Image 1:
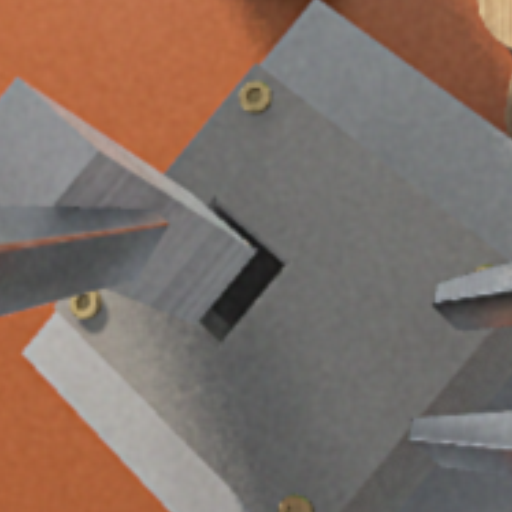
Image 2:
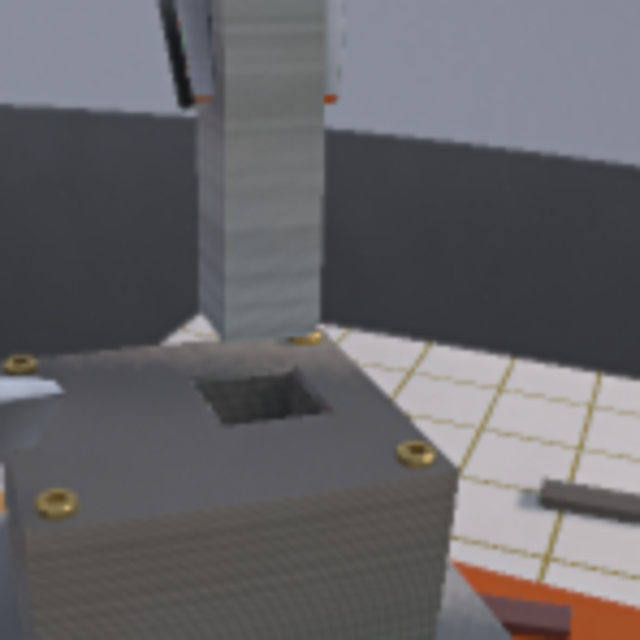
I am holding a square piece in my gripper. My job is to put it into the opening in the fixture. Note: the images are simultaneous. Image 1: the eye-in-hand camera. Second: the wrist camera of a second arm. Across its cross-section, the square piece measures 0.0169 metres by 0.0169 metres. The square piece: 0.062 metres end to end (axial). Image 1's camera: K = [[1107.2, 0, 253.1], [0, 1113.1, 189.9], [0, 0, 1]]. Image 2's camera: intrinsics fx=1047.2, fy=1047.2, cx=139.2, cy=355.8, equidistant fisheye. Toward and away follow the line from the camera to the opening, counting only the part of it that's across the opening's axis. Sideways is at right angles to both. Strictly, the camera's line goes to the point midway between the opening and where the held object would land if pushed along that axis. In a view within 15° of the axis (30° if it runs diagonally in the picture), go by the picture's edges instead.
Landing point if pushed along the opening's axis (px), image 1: (222, 273)
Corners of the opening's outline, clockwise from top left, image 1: (214, 203), (284, 264), (219, 342), (152, 278)

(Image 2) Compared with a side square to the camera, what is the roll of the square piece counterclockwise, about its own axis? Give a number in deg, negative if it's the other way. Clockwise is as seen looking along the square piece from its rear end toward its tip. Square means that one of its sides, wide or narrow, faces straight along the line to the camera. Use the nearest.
18.1
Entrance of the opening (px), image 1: (217, 271)

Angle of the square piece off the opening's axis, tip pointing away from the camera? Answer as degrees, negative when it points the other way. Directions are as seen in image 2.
0.2

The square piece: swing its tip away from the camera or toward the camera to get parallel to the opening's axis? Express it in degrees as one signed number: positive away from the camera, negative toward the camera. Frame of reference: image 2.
-0.2
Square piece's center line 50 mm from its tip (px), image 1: (60, 186)
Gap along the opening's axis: 14.5 mm
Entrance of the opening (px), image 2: (260, 394)
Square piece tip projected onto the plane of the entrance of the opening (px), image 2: (255, 395)
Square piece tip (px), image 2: (257, 322)
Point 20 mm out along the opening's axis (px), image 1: (176, 250)
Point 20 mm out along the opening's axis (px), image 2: (262, 291)
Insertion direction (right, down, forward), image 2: [0.03, 0.92, 0.40]
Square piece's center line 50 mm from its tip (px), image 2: (258, 38)
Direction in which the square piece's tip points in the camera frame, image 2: [0.03, 0.92, 0.40]
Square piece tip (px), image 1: (193, 258)
